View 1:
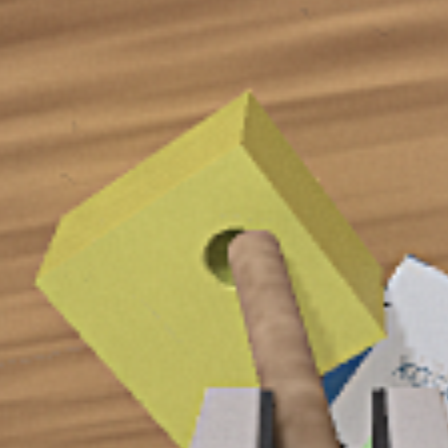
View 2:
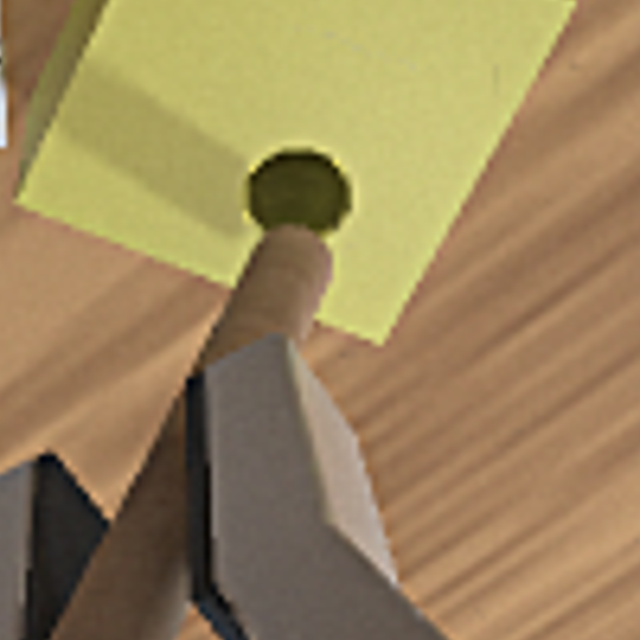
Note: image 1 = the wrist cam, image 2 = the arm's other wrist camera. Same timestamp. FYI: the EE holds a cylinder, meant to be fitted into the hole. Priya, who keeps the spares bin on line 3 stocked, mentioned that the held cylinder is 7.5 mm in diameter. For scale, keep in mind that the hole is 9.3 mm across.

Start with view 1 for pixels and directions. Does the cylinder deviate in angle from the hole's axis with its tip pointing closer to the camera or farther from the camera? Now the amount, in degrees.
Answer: Closer, 8°
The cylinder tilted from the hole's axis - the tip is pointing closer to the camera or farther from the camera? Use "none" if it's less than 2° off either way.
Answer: Closer
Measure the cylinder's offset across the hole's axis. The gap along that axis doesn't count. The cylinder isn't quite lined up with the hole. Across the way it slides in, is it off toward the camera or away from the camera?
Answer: toward
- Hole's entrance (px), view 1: [237, 260]
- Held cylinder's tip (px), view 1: [254, 251]
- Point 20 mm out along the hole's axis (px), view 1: [228, 331]
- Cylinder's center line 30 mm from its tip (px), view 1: [294, 398]
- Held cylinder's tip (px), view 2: [293, 263]
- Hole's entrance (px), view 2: [296, 197]
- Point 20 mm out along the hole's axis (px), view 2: [311, 310]
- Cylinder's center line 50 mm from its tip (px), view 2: [139, 586]
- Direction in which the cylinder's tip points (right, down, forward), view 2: [0.27, -0.44, 0.86]
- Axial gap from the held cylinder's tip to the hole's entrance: 4.2 mm
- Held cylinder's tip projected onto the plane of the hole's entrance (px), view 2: [290, 240]
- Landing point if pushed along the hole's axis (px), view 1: [255, 237]
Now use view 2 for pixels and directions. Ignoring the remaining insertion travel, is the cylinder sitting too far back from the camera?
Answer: Yes.
